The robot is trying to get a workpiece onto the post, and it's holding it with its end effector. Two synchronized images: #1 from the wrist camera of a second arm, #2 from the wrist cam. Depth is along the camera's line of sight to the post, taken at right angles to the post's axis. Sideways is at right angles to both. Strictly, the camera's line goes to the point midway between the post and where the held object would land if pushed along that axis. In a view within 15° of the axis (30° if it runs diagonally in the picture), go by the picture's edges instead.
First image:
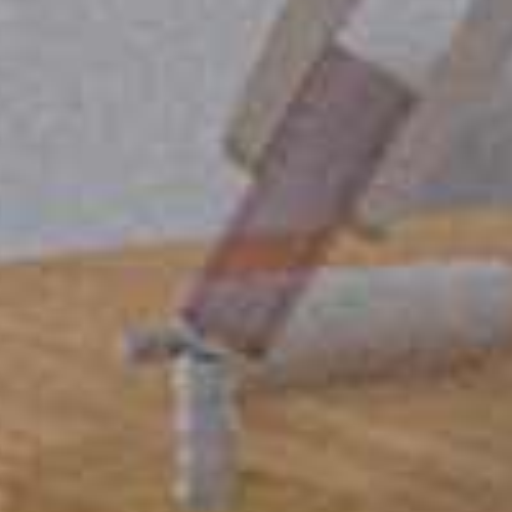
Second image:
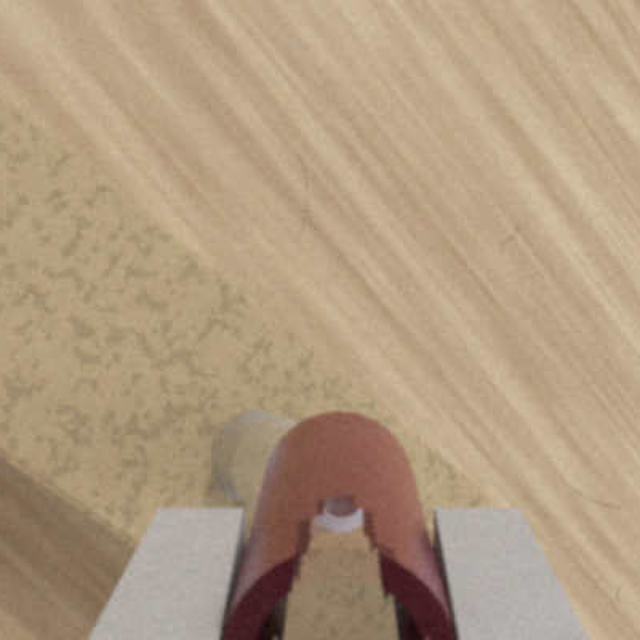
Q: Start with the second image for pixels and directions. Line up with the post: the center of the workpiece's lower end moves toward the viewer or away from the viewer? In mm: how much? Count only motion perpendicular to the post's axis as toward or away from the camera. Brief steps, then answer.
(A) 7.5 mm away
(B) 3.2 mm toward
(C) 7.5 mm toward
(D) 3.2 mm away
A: The second image: leading end at (339, 486), post at (344, 491)
The first image: leading end at (222, 335), post at (205, 356)
Let g be the gap along the axis, d the offset away from the second image's camera, and s the offset downward in the second image
s ≈ -0.3 mm
In the second image it looks -0.7 mm out along the axis: 0.54 g + 0.84 d = -0.7
In the first image it looks 3.2 mm out along the axis: 0.98 g + 0.11 d + 0.17 s = 3.2
Solving: g = 3.7 mm, d = -3.2 mm
=> D
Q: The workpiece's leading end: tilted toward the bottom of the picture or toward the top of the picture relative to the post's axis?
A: up
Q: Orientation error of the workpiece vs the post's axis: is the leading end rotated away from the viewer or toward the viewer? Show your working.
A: Leading end at (339, 486)
30 mm back along its center line: (339, 590)
If it were straight, that would be at (536, 561)
The difference has a component of 144.3 px toward the viewer
At about 10.87 px/mm, that's 144.3 / 10.87 = 13.3 mm
Its rear end leans asin(13.3 / 30) = 26° that way, so its leading end points away from the viewer
=> away
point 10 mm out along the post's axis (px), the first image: (204, 290)
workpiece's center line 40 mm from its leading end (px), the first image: (360, 91)
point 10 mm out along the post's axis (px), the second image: (397, 512)
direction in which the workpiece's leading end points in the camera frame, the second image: [0.00, 0.00, 1.00]
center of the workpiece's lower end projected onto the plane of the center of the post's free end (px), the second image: (320, 479)
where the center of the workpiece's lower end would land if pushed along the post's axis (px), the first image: (222, 359)
